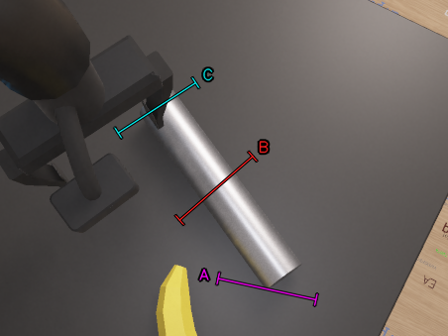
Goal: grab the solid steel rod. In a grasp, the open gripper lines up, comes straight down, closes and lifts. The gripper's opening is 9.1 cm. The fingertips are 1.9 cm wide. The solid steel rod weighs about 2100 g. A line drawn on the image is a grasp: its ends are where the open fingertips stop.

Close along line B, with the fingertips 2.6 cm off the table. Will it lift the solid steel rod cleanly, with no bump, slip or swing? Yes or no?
No
